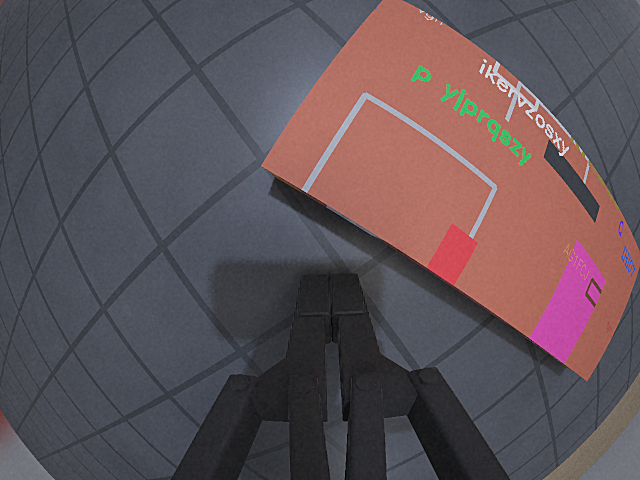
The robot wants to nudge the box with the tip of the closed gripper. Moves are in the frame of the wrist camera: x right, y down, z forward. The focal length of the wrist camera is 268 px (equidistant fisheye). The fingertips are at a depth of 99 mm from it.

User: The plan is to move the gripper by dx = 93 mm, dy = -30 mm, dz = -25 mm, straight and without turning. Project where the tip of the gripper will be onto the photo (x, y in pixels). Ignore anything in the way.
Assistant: [563, 210]

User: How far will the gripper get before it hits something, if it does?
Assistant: About 21 mm
